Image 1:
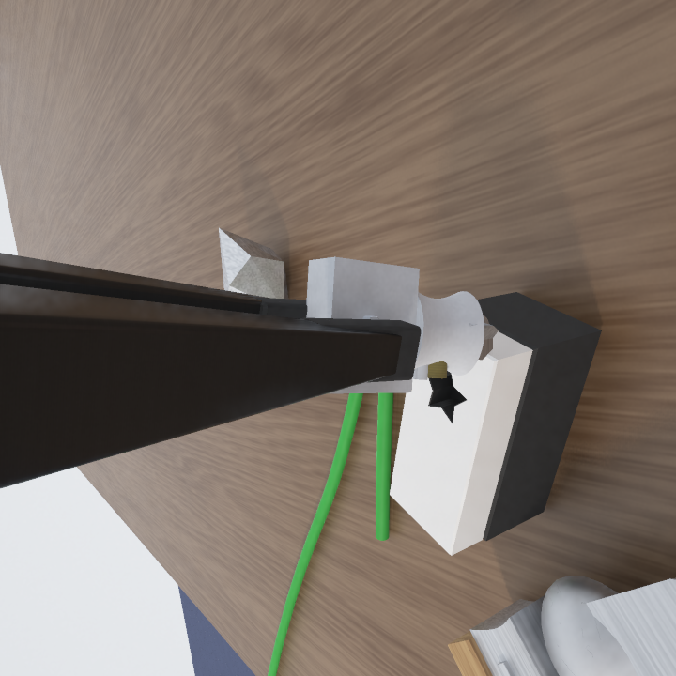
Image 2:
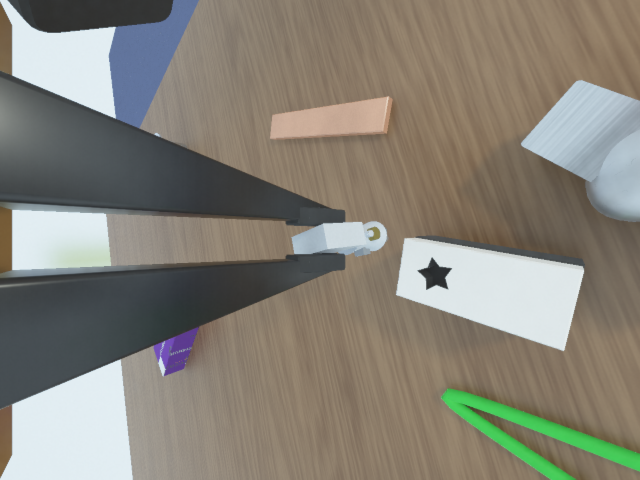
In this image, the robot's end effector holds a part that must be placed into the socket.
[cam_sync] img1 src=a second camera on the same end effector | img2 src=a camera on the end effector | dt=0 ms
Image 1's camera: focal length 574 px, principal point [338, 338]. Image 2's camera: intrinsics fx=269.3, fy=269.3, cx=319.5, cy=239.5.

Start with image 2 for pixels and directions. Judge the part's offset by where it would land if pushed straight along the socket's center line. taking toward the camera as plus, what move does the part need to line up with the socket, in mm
+16 mm

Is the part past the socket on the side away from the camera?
Yes

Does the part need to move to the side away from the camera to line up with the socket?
No

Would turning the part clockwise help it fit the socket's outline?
Yes.

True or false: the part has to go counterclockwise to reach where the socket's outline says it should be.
False.

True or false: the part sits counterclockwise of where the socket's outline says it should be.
True.

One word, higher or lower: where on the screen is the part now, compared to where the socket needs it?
higher

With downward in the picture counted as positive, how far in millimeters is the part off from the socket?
-19 mm

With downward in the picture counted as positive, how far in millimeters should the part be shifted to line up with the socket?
+19 mm

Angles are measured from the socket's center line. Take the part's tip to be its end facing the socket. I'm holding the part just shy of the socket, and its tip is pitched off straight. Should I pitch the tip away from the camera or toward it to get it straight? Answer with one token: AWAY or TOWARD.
AWAY
